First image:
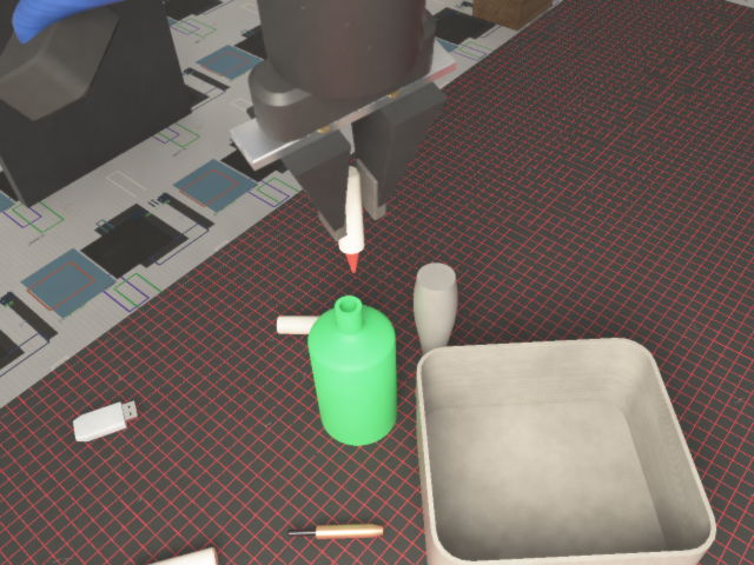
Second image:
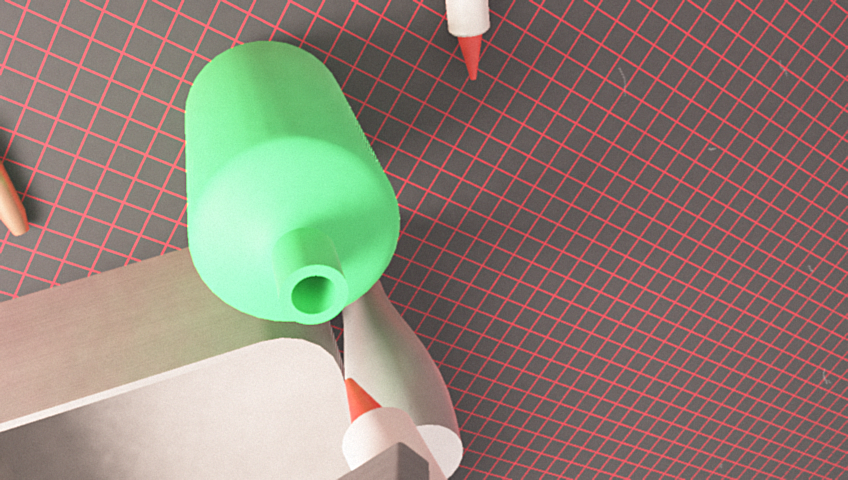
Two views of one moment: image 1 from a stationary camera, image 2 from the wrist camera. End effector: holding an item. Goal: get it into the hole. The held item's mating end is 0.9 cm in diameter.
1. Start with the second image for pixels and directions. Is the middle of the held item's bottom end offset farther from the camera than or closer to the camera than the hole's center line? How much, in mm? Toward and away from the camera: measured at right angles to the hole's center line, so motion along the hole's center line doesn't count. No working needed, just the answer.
Farther, 4.9 mm
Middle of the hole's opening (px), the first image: (348, 305)
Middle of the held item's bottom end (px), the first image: (353, 271)
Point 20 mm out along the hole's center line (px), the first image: (345, 282)
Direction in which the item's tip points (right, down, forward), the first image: [0.04, 0.77, 0.63]
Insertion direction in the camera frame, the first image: [0.04, 0.68, 0.73]
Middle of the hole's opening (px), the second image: (314, 295)
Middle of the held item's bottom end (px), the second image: (348, 381)
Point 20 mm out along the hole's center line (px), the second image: (327, 346)
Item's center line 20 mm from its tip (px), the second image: (382, 444)
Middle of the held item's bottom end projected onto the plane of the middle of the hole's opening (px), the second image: (328, 309)
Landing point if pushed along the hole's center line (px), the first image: (356, 302)
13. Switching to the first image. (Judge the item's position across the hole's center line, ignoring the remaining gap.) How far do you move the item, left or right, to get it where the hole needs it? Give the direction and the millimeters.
5.1 mm left
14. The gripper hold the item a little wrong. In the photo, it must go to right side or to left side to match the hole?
Left side
